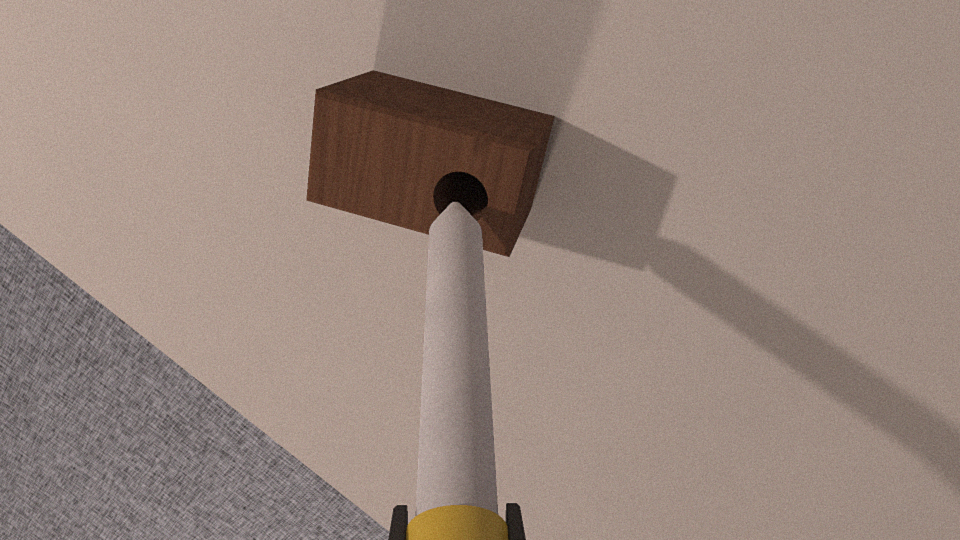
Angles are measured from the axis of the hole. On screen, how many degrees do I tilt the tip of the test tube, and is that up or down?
16°, down
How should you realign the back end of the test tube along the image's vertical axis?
Tilt it up
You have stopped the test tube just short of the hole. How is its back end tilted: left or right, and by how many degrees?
Right, 14°
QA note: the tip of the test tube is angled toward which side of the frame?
Left
